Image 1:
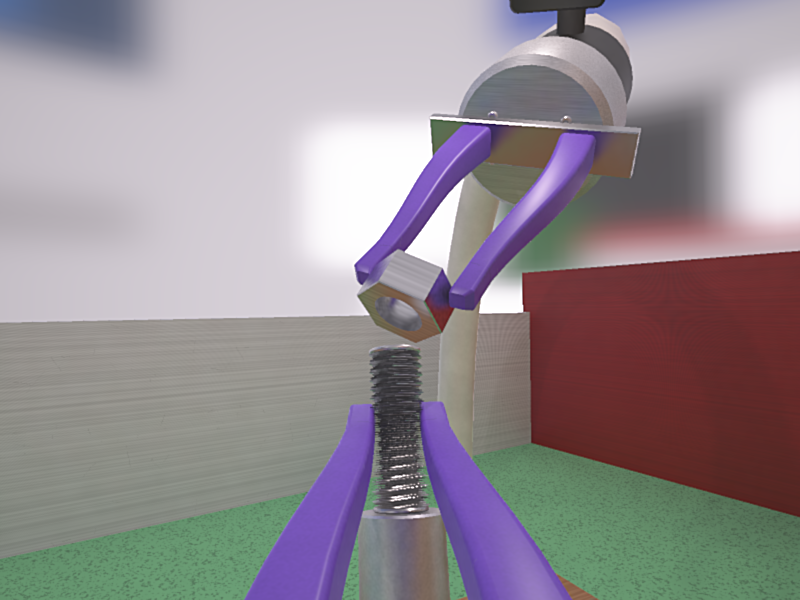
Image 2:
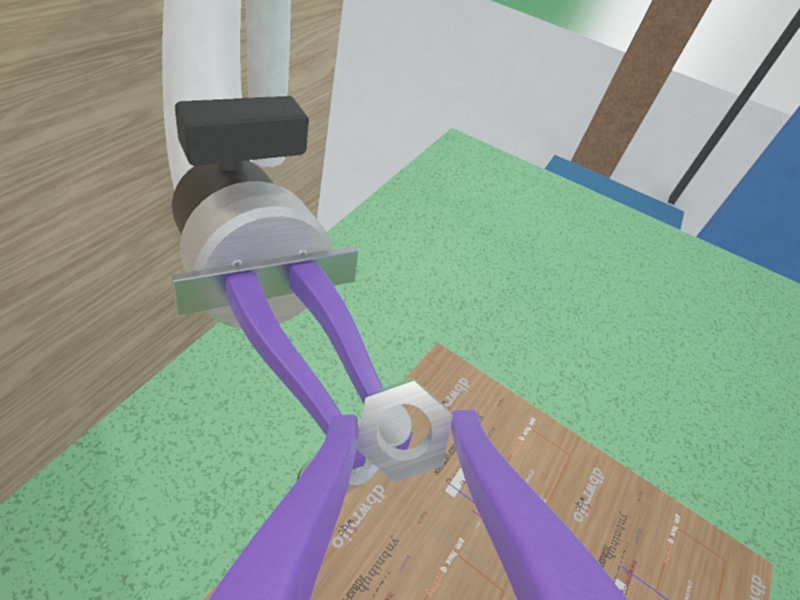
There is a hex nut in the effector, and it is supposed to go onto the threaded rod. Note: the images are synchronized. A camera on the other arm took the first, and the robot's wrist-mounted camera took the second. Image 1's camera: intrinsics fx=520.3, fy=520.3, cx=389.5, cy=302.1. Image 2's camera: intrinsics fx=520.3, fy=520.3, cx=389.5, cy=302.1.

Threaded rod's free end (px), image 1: [394, 349]
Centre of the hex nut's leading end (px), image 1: [398, 314]
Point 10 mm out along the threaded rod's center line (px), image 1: [393, 317]
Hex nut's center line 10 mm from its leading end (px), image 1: [411, 290]
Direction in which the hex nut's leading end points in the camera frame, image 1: [-0.44, 0.74, -0.50]
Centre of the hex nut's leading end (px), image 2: [404, 423]
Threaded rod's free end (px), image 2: [391, 422]
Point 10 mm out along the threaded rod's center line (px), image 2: [401, 413]
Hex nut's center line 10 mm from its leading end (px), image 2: [404, 429]
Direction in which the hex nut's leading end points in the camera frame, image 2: [0.02, 0.06, 1.00]
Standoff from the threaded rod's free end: 11.7 mm
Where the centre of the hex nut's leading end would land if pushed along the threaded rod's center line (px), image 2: [391, 433]
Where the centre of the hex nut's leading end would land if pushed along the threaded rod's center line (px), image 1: [399, 351]

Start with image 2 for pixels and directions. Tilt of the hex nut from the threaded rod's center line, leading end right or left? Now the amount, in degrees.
Right, 19°

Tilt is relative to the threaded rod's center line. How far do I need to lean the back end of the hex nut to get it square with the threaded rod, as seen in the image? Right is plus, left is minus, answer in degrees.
19°

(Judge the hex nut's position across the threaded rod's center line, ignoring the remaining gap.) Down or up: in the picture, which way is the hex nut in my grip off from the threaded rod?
down

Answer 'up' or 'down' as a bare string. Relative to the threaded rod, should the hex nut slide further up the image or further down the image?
up

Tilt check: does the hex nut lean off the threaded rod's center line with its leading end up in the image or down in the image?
Up
